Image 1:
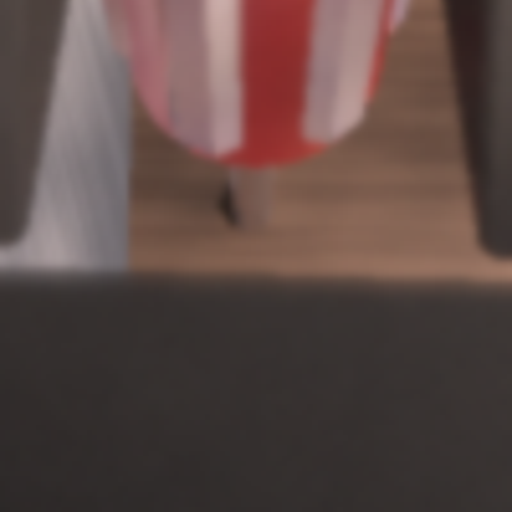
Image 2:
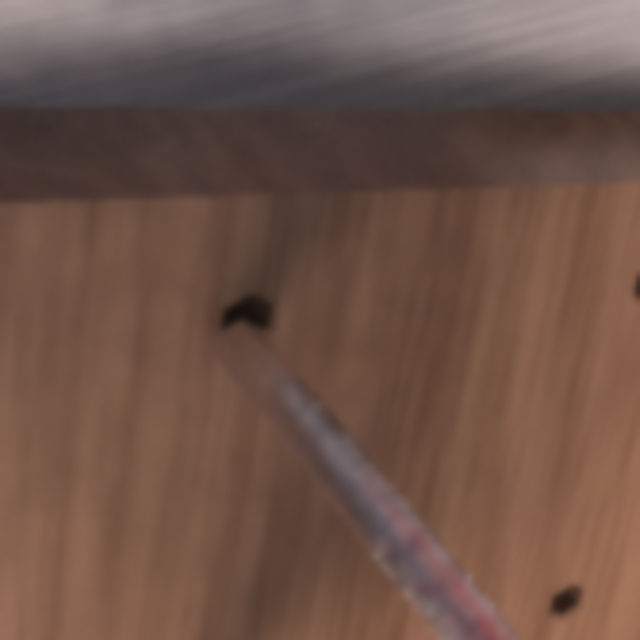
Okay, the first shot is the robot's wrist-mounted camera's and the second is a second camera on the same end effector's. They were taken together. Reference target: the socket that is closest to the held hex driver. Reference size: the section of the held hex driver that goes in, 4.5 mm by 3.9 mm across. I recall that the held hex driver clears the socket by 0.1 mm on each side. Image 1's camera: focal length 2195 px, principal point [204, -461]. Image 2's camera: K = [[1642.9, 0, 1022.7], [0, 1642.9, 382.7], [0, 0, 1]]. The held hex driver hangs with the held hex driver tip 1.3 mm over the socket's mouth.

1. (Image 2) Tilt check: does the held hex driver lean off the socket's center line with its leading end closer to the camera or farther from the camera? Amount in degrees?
0°
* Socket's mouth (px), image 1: [241, 203]
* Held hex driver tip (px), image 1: [252, 214]
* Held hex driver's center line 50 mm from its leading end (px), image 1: [254, 93]
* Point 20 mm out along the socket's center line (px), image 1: [241, 160]
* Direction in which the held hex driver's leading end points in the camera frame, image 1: [0.02, 0.49, 0.87]
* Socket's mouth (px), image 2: [250, 319]
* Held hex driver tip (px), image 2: [237, 340]
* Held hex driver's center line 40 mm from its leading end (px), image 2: [462, 616]
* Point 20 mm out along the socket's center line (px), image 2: [353, 444]
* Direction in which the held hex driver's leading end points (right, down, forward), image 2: [-0.67, -0.53, 0.52]
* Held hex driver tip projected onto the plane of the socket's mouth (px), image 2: [231, 333]
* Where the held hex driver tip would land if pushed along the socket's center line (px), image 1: [252, 217]
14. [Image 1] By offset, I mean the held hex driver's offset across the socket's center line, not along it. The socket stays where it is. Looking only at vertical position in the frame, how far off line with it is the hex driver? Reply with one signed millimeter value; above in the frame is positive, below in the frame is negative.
-2 mm
